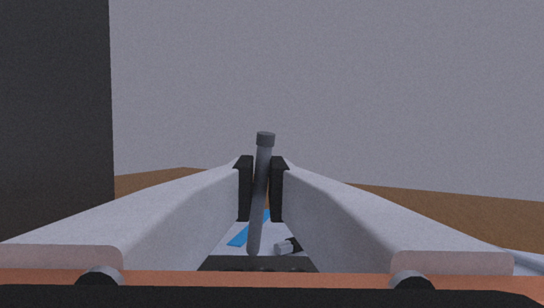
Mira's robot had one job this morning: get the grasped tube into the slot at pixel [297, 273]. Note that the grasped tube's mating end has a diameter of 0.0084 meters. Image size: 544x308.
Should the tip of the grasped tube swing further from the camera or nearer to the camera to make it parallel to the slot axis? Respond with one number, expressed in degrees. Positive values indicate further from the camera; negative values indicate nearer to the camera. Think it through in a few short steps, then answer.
If it were straight, the grasped tube would be seen about 64° from end-on
It's seen about 52° from end-on
Its top leans 64 - 52 = 12° nearer to the camera, so its tip points further from the camera
=> -12
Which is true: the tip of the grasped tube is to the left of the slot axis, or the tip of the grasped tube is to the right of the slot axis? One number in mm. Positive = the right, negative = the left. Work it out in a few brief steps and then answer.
Tip at [252, 254], slot at [297, 273]
Gap along the axis ≈ 3.7 mm
Pushed straight in, it lands at [252, 260]
Its miss has a component of 45.2 px to the left
Scale that way ≈ 1.67 px/mm
Offset = 45.2 / 1.67 = 27.1 mm
=> -27.1
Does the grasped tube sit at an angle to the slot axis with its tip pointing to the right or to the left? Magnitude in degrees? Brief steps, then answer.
Tip at [252, 254]
50 mm back along its center line: [260, 180]
If it were straight, that would be at [253, 175]
The difference has a component of 8.6 px to the right
At about 1.7 px/mm, that's 8.6 / 1.7 = 5.1 mm
Its top leans asin(5.1 / 50) = 6° that way, so its tip points to the left
=> 6° left
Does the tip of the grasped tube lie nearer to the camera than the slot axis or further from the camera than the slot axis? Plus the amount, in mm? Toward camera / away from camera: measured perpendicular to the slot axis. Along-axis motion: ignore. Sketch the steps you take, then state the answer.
Tip at [252, 254], slot at [297, 273]
Gap along the axis ≈ 3.7 mm
Pushed straight in, it lands at [252, 260]
Its miss has a component of 11.5 px further from the camera
Scale that way ≈ 0.84 px/mm
Offset = 11.5 / 0.84 = 13.7 mm
=> 13.7 mm further
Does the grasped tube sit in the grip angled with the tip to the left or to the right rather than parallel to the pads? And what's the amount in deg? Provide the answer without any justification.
5° left
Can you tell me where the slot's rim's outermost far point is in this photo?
[296, 268]
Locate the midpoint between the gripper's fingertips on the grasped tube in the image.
[260, 175]
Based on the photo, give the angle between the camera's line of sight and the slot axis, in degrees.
61
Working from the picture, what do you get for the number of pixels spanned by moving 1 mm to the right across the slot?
1.8
